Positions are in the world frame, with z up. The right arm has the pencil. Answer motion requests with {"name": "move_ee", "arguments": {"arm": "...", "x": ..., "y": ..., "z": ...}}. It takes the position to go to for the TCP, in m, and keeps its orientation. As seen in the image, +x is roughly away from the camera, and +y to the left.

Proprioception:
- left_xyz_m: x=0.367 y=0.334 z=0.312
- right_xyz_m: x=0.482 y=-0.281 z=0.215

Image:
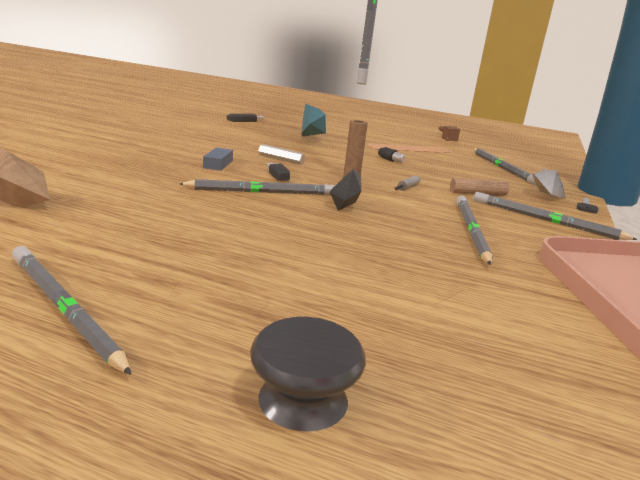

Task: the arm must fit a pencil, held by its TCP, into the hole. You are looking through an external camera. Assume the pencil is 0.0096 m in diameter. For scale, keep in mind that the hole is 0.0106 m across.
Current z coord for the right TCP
0.215
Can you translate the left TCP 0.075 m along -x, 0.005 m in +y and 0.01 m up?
{"name": "move_ee", "arguments": {"arm": "left", "x": 0.292, "y": 0.339, "z": 0.322}}
